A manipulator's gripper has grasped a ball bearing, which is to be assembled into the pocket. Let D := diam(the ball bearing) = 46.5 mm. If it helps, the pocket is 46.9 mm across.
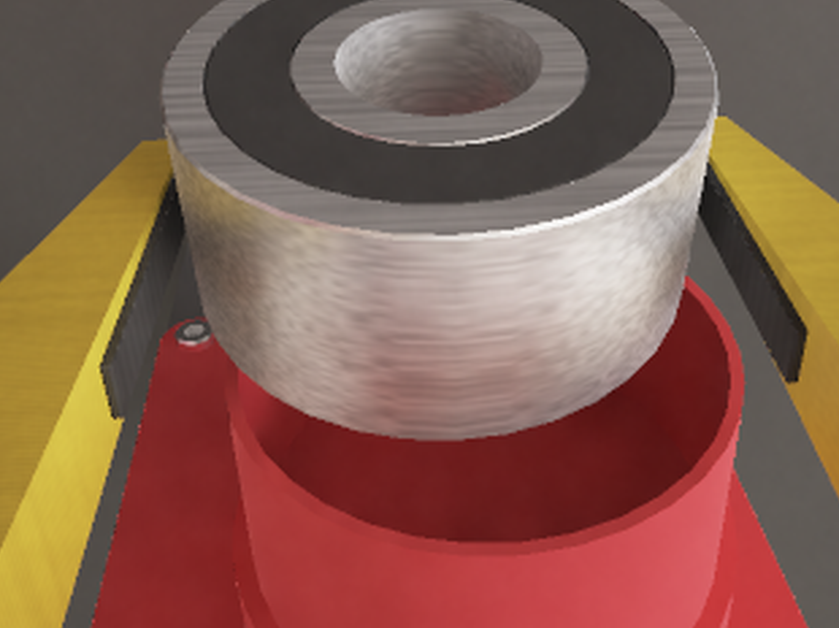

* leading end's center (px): (440, 244)
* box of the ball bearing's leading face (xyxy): [198, 112, 681, 439]
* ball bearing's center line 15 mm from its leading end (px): (439, 116)
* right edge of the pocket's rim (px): (723, 341)
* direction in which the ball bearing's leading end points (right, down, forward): [0.01, 0.80, 0.60]
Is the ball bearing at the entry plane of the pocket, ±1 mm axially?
no
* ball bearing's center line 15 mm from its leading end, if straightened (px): (436, 105)
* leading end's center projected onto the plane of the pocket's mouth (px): (442, 313)
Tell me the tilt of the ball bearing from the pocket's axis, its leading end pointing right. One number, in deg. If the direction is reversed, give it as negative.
-1
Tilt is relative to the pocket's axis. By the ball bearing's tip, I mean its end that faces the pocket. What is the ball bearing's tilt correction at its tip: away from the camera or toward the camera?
The tip needs 7° toward the camera.
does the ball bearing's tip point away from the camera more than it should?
yes
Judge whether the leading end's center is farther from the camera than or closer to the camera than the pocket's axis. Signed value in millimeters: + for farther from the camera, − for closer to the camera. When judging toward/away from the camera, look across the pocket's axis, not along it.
+5
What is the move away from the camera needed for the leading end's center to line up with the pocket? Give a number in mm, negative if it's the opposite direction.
-5
